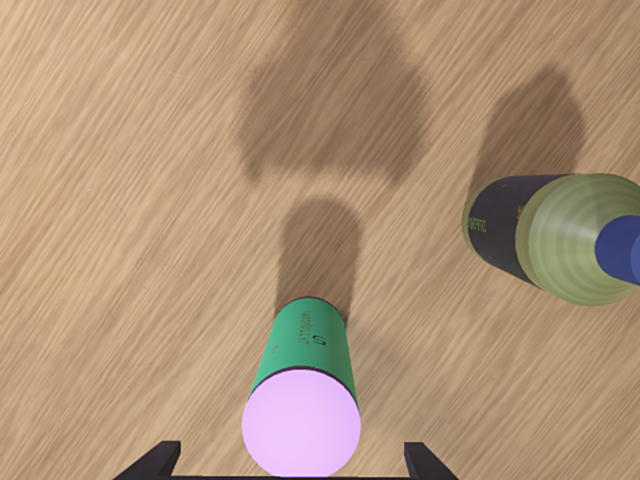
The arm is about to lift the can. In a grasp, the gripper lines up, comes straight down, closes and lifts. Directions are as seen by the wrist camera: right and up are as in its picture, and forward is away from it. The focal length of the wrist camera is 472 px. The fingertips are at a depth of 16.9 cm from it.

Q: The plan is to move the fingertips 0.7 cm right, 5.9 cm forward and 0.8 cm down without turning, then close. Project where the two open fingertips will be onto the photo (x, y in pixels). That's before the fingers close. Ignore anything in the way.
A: (230, 408) and (395, 409)

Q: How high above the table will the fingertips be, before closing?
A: 11.7 cm

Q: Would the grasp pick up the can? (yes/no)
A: yes

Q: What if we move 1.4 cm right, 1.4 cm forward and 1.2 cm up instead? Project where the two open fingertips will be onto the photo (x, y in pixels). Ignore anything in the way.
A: (227, 399) and (433, 400)

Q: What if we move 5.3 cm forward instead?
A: (213, 397) and (383, 398)
